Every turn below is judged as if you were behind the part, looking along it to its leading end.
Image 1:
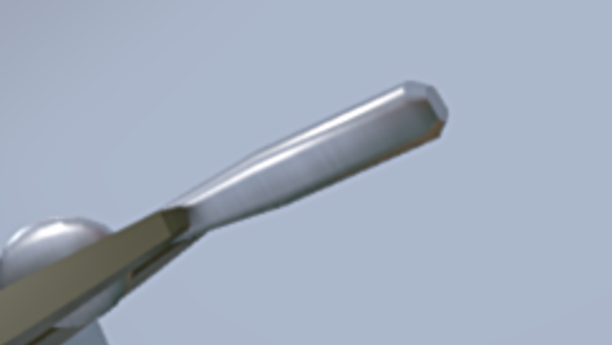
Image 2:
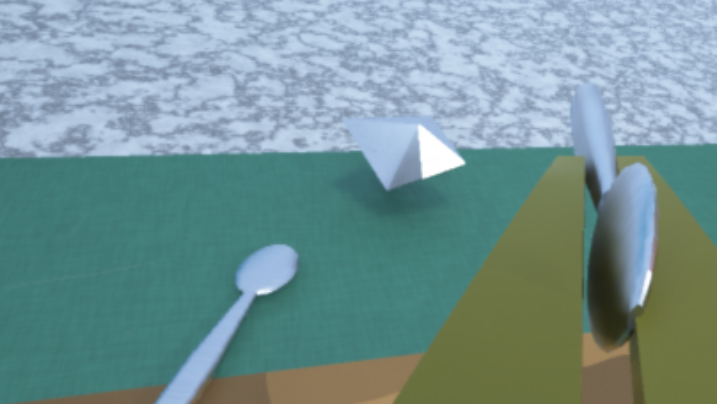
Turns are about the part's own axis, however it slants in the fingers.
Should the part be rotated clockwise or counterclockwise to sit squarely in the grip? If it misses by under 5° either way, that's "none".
Counterclockwise
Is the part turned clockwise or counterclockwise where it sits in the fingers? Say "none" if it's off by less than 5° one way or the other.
Clockwise
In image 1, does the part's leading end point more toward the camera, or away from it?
Toward
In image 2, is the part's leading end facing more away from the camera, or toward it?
Away
